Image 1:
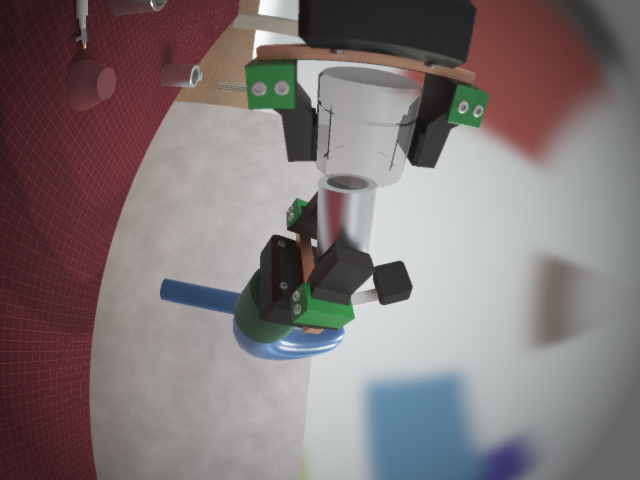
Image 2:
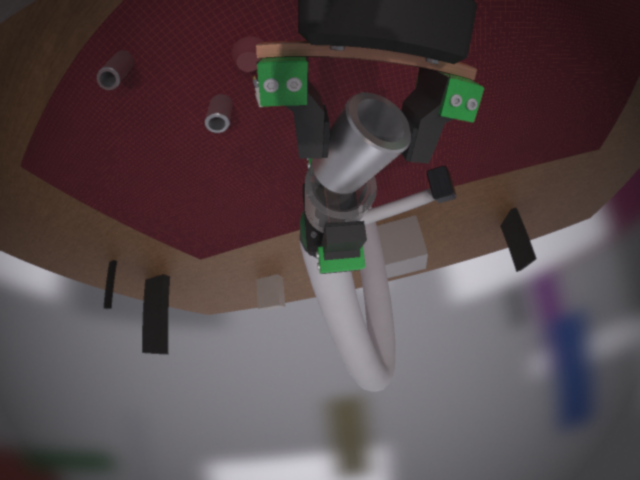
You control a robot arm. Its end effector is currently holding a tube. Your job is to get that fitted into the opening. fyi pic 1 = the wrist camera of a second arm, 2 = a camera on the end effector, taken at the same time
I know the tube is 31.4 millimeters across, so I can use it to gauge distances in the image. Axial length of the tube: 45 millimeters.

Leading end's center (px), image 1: x=347, y=182
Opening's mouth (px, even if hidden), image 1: x=359, y=162
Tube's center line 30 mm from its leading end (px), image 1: x=344, y=231
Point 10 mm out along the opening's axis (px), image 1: x=356, y=179
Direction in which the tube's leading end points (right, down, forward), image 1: [0.01, -0.85, -0.53]
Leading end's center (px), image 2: x=339, y=167
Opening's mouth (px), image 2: x=341, y=183
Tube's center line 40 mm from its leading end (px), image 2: x=375, y=126
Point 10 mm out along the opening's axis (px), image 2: x=343, y=176
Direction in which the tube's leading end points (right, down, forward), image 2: [-0.30, 0.21, 0.93]
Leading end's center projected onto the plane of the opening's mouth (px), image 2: x=336, y=178
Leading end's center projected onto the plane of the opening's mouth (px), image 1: x=350, y=160
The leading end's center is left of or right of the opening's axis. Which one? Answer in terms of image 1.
Left
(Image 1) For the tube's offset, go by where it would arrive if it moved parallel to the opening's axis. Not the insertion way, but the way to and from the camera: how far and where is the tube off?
1.5 mm too far from the camera
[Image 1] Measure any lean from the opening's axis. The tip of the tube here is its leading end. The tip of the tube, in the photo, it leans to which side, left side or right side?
left
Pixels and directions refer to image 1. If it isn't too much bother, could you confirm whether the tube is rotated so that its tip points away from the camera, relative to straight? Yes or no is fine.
Yes
